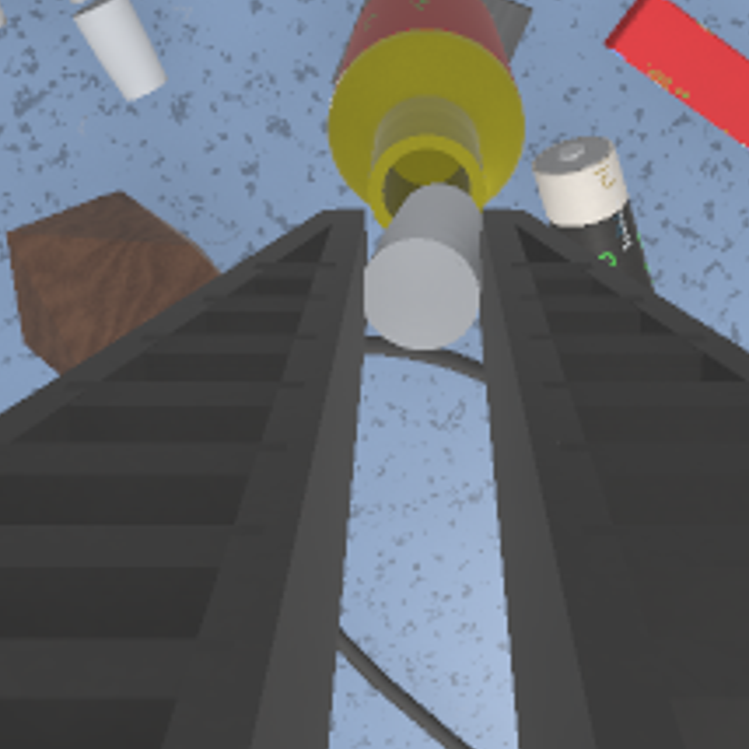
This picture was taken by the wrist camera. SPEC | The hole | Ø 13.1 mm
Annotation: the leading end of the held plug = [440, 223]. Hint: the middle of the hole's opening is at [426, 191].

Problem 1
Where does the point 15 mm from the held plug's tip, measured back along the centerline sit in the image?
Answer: [427, 268]
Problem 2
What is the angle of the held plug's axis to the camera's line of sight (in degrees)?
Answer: 21
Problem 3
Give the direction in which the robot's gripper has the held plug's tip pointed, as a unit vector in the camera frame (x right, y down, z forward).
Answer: [0.11, -0.26, 0.96]
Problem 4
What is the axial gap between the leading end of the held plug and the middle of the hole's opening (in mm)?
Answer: 20
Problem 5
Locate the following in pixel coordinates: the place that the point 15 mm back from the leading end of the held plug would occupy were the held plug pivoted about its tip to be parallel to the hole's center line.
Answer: [442, 269]
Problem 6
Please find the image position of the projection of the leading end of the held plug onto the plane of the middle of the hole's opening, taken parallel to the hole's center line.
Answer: [438, 174]
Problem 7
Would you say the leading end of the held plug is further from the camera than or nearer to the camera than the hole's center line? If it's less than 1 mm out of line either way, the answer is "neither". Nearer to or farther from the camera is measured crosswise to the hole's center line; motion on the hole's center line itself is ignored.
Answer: Nearer
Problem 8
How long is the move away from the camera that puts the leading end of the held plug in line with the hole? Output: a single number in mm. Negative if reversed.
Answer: 3
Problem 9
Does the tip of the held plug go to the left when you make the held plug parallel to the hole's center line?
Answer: Yes
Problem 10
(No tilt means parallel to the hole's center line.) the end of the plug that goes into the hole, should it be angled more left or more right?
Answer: left
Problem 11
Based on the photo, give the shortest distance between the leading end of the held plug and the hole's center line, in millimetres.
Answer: 3
